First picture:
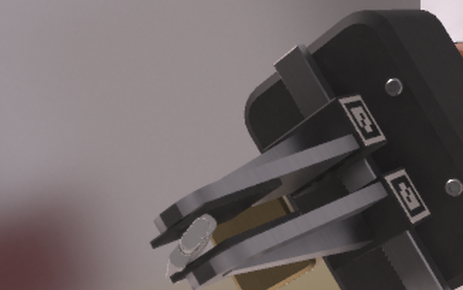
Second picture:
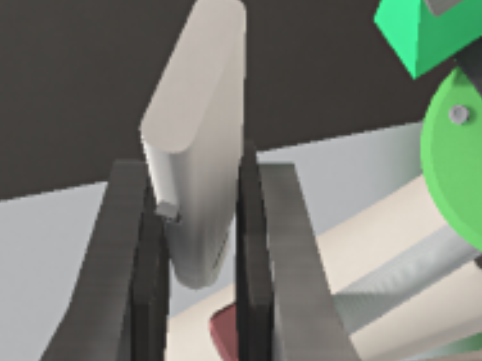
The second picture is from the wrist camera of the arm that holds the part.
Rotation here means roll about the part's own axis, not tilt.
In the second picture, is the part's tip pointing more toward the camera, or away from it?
Away
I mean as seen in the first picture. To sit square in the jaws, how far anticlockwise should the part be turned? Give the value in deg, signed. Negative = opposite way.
-21
